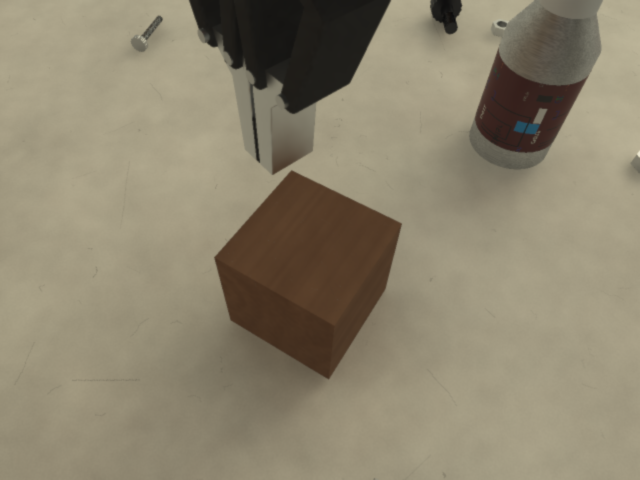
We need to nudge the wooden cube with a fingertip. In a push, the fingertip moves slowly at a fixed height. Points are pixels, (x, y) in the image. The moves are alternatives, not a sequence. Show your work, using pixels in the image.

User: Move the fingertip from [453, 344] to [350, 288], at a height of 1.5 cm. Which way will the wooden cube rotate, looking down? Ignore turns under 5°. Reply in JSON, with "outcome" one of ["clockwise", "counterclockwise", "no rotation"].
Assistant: Center of mass: [310, 275]
Looking along the push, its line passes 1.2 cm right of the center of mass.
Pushing on the right turns it counterclockwise.
Answer: {"outcome": "counterclockwise"}

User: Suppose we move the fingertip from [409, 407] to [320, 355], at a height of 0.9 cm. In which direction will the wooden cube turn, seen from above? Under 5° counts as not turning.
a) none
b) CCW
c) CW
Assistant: Center of mass: [310, 275]
Looking along the push, its line passes 2.4 cm left of the center of mass.
Pushing on the left turns it clockwise.
Answer: c

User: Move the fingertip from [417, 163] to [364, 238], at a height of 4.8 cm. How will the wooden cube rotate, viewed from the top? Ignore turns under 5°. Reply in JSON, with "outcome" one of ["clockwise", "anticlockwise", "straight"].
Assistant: Center of mass: [310, 275]
Looking along the push, its line passes 1.6 cm left of the center of mass.
Pushing on the left turns it clockwise.
Answer: {"outcome": "clockwise"}
